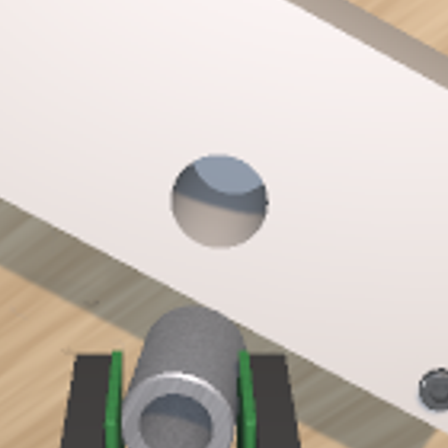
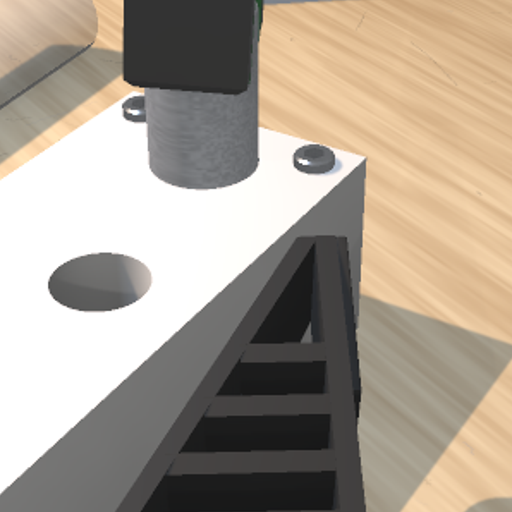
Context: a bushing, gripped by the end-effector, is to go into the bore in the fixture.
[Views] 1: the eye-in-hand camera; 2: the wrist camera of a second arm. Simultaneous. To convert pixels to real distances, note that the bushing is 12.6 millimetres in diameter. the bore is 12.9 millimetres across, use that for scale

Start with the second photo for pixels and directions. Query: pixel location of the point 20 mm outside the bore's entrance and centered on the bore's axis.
(86, 138)

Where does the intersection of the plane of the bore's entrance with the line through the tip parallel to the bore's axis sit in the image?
(208, 290)

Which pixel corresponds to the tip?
(204, 161)

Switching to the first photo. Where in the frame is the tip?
(195, 353)

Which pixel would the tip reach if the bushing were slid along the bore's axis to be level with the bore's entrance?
(209, 297)

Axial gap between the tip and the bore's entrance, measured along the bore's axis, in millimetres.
18.1 mm

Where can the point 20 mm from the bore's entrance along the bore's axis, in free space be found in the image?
(203, 254)

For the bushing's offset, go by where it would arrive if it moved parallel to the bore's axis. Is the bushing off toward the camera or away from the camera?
away from the camera

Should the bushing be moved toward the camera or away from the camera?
toward the camera

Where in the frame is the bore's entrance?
(219, 202)

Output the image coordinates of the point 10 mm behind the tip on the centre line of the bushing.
(185, 389)

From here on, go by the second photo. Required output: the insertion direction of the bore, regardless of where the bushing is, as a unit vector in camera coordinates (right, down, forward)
[0.01, 0.81, 0.59]

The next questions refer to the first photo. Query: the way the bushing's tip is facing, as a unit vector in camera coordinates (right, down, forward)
[0.12, -0.38, 0.92]

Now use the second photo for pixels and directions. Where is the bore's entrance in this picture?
(100, 281)

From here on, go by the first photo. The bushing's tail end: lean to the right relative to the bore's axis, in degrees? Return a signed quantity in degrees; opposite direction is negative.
0
